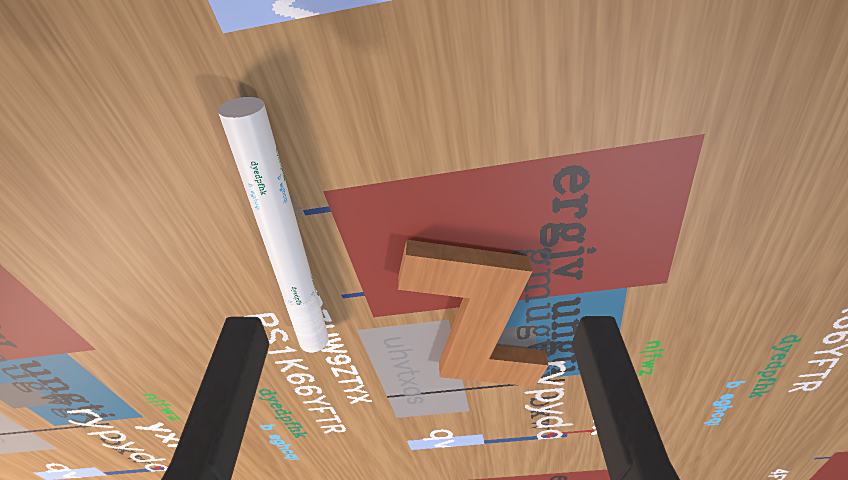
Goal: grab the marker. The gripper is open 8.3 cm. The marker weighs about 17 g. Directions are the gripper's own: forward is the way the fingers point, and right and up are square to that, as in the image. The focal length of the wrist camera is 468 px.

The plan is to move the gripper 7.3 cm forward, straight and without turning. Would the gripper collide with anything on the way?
No.

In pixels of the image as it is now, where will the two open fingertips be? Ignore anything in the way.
(312, 174) and (528, 174)

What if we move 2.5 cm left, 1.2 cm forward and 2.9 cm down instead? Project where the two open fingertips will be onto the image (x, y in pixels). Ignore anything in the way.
(216, 353) and (469, 353)

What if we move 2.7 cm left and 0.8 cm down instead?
(177, 348) and (474, 348)
